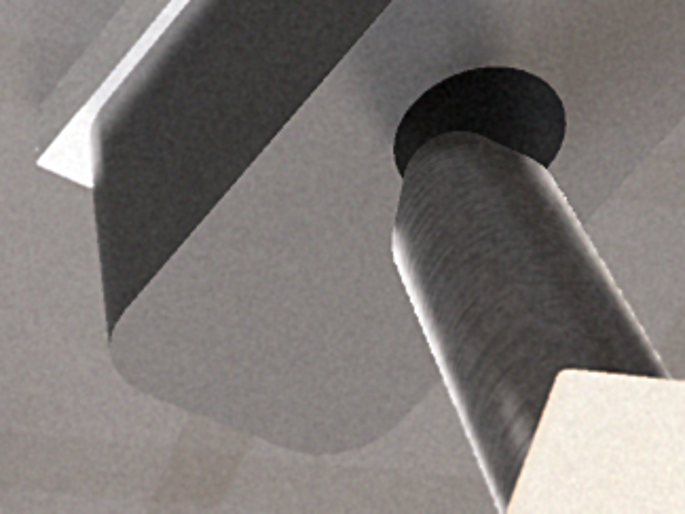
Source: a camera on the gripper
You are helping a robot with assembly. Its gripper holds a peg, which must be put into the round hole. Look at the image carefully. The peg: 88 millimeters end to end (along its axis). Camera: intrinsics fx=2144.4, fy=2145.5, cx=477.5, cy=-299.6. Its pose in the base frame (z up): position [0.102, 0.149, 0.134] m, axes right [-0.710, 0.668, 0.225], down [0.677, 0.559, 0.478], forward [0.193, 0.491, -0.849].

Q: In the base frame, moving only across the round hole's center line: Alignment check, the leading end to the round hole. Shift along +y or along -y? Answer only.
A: +y
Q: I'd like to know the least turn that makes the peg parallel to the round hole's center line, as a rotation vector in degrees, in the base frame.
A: [-7, 10, 0]
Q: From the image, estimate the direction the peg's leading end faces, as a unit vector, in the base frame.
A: [0.17, 0.13, -0.98]
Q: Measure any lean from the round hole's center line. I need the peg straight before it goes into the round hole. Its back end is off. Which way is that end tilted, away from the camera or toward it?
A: Toward the camera.
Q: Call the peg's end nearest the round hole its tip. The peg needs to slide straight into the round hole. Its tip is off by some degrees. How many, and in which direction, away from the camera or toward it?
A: 11 degrees, away from the camera.
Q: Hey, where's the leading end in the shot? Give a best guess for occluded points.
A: [453, 178]
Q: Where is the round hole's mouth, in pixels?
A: [480, 137]
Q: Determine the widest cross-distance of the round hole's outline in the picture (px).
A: 177
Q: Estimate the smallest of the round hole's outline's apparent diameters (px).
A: 132
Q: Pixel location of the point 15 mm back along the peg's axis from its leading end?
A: [516, 302]
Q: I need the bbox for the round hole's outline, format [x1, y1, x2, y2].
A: [393, 66, 565, 205]
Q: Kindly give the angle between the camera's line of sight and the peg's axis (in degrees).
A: 32
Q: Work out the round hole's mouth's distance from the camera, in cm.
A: 14.5 cm
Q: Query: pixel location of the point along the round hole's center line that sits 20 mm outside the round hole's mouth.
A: [557, 360]
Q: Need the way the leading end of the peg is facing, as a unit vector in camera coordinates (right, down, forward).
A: [-0.25, -0.28, 0.93]
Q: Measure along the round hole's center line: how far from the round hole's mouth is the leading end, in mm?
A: 2.6 mm
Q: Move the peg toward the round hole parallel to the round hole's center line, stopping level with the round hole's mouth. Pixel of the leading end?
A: [445, 152]
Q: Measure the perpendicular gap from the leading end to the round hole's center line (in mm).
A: 2.5
